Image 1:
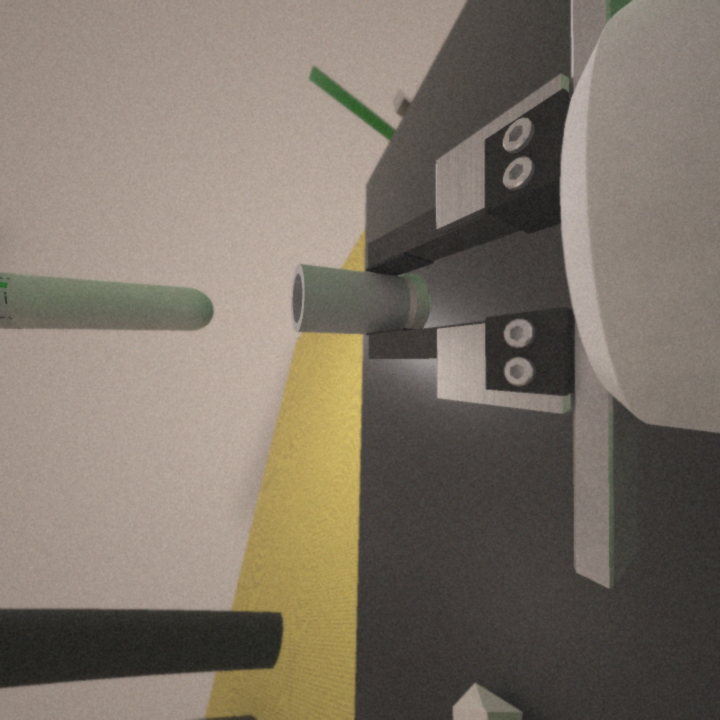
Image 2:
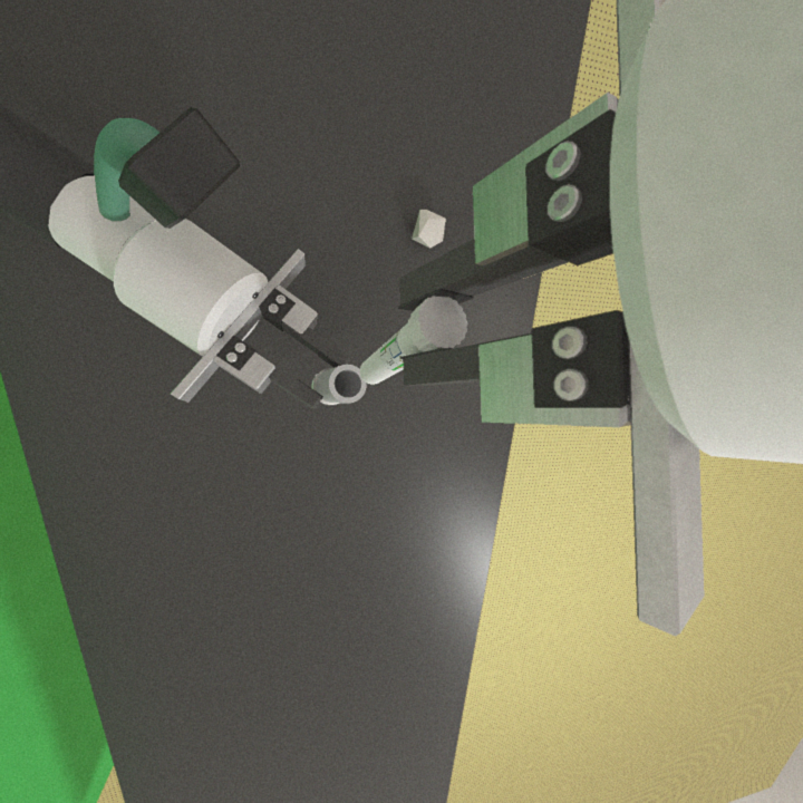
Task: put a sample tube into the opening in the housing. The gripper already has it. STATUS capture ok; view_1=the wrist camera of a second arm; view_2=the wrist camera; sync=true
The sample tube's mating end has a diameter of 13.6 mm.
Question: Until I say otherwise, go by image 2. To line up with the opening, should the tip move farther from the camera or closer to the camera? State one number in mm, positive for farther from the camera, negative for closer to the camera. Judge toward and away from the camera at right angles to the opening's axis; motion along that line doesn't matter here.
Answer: -5
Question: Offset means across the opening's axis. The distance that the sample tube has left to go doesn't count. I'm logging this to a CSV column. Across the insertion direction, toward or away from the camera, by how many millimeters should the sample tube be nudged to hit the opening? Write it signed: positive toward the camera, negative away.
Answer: 5
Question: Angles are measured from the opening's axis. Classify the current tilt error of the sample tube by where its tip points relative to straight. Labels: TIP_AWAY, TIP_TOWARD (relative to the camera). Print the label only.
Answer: TIP_AWAY
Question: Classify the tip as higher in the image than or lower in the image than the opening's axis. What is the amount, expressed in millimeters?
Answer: 3 mm higher
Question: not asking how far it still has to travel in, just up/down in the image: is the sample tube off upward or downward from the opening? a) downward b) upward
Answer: b
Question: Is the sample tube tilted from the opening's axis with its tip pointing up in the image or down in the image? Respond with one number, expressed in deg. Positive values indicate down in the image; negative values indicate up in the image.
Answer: 7
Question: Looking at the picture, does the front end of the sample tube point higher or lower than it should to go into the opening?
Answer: lower
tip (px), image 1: (213, 310)
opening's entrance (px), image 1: (297, 298)
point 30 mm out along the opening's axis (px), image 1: (203, 291)
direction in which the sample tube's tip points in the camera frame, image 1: [0.86, -0.04, 0.51]
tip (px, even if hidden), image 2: (369, 373)
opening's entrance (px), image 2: (348, 383)
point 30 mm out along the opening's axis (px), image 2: (364, 381)
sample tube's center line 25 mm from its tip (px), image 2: (382, 364)
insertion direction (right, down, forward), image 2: [-0.43, 0.00, 0.90]
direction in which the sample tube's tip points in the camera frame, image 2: [-0.35, 0.10, 0.93]
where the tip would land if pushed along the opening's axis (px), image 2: (354, 376)
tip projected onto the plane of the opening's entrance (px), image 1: (296, 315)
